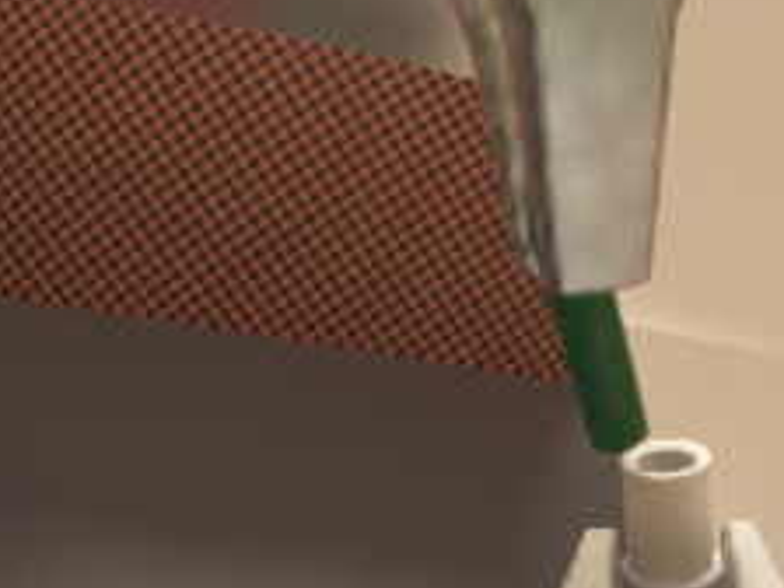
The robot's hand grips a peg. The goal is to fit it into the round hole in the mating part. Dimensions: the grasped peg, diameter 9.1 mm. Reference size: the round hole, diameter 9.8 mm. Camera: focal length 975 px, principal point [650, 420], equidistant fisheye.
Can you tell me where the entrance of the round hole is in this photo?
[665, 458]
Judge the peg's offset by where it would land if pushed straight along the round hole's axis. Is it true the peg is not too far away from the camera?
Yes
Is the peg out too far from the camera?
No
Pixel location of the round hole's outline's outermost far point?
[664, 445]
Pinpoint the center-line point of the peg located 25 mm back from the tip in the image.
[583, 301]
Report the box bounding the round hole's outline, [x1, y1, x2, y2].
[634, 445, 697, 471]
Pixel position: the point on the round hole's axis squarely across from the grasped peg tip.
[664, 430]
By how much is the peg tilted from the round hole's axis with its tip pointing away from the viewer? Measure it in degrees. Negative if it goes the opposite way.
16
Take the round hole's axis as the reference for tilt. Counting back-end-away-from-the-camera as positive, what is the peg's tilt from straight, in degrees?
-16 degrees
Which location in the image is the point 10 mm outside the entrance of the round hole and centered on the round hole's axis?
[662, 398]
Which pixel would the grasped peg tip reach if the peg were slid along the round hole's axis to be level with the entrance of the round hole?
[623, 467]
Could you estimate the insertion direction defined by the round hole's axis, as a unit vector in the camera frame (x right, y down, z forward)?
[0.06, 0.93, 0.37]
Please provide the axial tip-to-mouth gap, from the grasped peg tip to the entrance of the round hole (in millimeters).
5 mm
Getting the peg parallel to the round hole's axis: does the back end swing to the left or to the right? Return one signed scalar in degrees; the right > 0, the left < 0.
8
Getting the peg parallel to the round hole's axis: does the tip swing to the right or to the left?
Left
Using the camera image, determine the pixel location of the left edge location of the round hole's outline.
[634, 460]
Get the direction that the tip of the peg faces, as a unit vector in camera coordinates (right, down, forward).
[0.19, 0.77, 0.62]
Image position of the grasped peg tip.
[621, 439]
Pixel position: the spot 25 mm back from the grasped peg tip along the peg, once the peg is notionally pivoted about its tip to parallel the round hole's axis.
[609, 278]
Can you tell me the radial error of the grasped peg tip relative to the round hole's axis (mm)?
7 mm
